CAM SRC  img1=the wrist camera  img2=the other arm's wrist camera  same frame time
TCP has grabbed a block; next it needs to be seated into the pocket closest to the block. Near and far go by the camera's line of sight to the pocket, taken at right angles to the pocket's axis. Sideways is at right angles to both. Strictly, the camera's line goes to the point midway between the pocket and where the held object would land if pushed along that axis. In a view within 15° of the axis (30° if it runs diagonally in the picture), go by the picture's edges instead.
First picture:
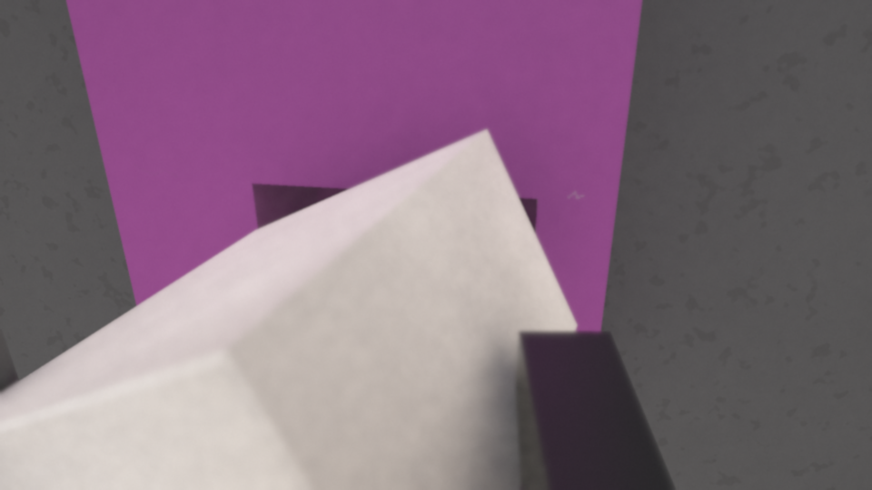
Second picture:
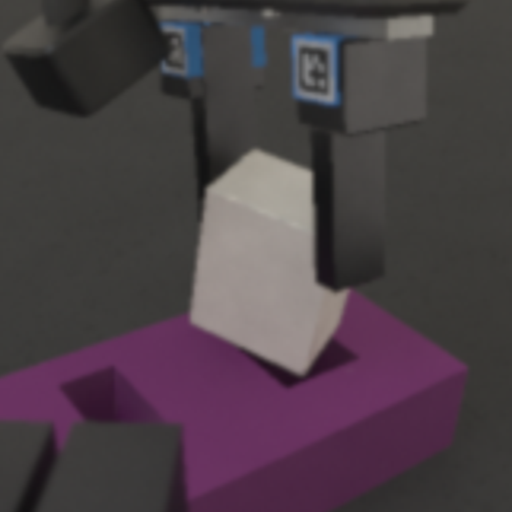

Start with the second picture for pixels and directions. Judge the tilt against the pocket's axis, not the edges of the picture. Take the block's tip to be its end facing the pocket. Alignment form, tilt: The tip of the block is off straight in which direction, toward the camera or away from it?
The tip is off straight by 9° away from the camera.
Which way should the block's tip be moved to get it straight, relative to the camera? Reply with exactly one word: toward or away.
toward
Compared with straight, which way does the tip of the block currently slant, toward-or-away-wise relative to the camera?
Away from the camera
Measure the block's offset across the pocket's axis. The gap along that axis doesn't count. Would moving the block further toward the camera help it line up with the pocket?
No
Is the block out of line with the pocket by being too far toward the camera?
Yes
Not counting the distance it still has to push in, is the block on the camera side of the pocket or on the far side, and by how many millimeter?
On the camera side, 1 mm.
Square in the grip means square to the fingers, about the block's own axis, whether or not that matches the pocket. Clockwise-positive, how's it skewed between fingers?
-28°
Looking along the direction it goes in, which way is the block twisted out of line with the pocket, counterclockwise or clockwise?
It's twisted 28° counterclockwise out of line.
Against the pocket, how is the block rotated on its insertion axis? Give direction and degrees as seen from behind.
Anticlockwise 28°
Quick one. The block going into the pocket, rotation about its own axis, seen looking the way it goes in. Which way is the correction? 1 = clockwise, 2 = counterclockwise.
1
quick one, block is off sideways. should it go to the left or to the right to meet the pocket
to the right
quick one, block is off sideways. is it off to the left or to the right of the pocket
to the left
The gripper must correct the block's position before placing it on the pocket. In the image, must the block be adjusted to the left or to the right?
To the right
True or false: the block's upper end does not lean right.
false
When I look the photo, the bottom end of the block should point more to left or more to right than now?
right
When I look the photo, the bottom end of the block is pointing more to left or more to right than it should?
left
